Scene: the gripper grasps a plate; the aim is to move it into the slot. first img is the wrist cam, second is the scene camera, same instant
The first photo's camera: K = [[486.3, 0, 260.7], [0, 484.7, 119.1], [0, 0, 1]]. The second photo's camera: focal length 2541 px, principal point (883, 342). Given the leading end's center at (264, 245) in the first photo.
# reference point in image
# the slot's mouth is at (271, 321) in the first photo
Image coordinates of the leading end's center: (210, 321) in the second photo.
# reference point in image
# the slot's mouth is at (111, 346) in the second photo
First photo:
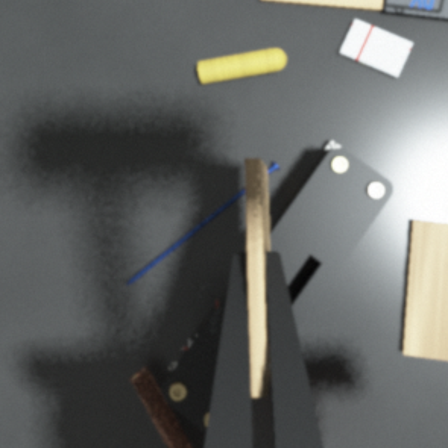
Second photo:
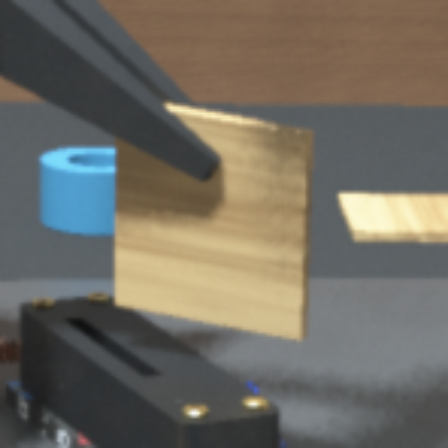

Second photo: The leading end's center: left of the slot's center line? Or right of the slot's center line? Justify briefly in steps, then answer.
Leading end at (210, 321), slot at (111, 346)
Gap along the axis ≈ 10.7 mm
Pushed straight in, it lands at (209, 362)
Its miss has a component of 98.6 px right
Scale that way ≈ 4.16 px/mm
Offset = 98.6 / 4.16 = 23.7 mm
Answer: Right
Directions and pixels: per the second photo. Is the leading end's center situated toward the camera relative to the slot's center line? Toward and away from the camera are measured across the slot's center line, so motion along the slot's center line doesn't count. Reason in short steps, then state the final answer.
The second photo: leading end at (210, 321), slot at (111, 346)
The first photo: leading end at (264, 245), slot at (271, 321)
Let g be the gap along the axis, d the offset away from the second photo's camera, and s the offset to the right in the second photo
s ≈ 23.7 mm
In the second photo it looks 6.4 mm out along the axis: 0.95 g + 0.3 d - 0.01 s = 6.4
In the first photo it looks -8.1 mm across the axis (right is positive): -0.71 d - 0.71 s = -8.1
Solving: g = 10.9 mm, d = -12.3 mm
Answer: Yes
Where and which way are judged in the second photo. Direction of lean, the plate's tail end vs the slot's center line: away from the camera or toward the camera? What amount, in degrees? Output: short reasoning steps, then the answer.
If it were straight, the plate would be seen about 73° from end-on
It's seen about 70° from end-on
Its tail end leans 73 - 70 = 3° toward the camera, so its leading end points away from the camera
Answer: Toward, 3°
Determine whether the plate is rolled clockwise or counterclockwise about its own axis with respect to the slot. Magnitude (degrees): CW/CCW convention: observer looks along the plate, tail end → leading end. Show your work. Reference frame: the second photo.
Across its leading end, its midline runs from (118, 303) to (303, 339)
Matched to the slot, that would run from (168, 289) to (254, 354)
So it's rolled about 38° counterclockwise
Answer: Counterclockwise, 38°
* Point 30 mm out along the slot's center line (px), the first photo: (264, 353)
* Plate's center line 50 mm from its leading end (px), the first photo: (256, 271)
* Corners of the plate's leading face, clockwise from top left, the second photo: (114, 305), (121, 301), (307, 337), (300, 341)
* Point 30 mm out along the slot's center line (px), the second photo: (112, 230)
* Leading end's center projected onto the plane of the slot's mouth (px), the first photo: (267, 241)
